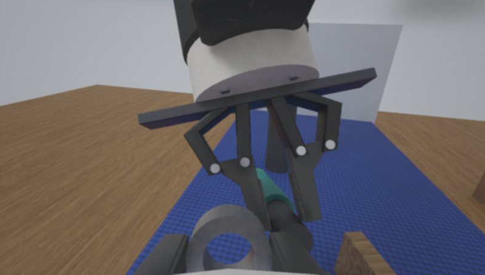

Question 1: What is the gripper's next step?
Move the held piece 26.3 mm to the right and 14.3 mm further from the camera. Then slide it straight on.
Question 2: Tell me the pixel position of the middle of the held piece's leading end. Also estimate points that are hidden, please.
(229, 241)
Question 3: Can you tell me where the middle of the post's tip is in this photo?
(294, 242)
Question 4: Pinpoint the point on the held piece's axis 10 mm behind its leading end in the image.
(229, 254)
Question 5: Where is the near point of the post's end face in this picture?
(288, 224)
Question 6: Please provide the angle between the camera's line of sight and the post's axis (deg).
30
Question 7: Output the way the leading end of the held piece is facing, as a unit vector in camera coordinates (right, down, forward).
[-0.02, 0.01, 1.00]
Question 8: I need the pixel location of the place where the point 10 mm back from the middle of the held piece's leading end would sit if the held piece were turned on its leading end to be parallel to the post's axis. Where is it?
(229, 254)
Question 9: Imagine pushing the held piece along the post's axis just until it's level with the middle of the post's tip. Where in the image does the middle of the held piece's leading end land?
(228, 230)
